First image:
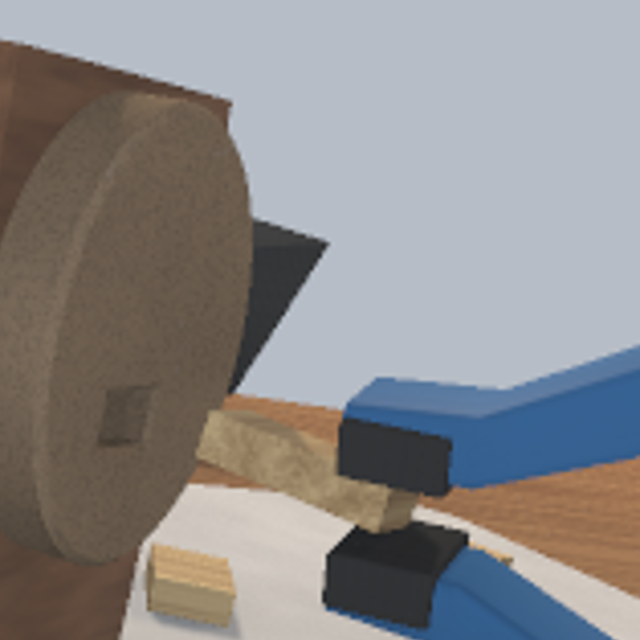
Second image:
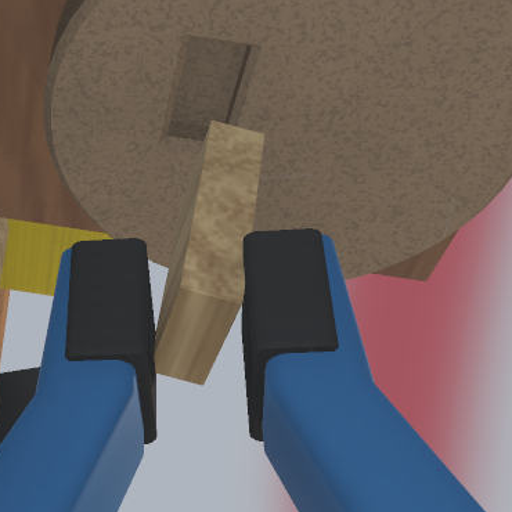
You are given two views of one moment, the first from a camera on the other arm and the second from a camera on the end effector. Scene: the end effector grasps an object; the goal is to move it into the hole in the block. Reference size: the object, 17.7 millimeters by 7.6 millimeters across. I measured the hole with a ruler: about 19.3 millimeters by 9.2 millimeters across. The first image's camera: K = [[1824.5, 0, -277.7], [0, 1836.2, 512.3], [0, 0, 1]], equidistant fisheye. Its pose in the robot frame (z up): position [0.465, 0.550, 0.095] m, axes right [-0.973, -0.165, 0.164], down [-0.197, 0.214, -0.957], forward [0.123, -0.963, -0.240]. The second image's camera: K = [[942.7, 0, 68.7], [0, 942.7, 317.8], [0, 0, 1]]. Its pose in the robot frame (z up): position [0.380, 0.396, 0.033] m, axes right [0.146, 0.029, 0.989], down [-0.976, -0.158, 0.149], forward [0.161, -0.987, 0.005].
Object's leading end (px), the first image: (223, 432)
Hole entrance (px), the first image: (129, 420)
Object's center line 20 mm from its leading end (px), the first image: (335, 479)
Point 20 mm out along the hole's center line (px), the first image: (240, 453)
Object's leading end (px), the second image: (220, 173)
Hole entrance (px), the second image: (206, 98)
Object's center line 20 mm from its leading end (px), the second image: (203, 272)
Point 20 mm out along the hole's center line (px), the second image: (203, 188)
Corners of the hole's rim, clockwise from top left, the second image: (189, 42), (251, 51), (222, 149), (166, 140)
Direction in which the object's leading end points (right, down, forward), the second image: [0.21, -0.75, 0.62]
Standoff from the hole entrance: 17 mm
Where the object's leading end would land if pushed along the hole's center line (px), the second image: (222, 100)
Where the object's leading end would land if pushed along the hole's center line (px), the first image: (131, 406)

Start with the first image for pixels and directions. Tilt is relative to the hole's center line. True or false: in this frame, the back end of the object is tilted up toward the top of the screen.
False

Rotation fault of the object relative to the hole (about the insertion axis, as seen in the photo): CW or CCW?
CW

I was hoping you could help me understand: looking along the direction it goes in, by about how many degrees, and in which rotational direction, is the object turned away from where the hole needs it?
3° clockwise

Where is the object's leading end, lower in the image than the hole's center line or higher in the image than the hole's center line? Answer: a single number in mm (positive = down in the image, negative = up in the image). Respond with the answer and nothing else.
-2

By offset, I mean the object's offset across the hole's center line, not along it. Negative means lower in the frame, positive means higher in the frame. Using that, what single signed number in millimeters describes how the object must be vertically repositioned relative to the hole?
-2 mm

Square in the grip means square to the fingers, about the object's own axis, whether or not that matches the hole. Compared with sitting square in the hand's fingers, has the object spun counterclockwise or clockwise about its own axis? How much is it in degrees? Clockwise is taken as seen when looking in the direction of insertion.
16° clockwise

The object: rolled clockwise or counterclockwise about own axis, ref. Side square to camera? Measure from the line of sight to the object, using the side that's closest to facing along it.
Counterclockwise
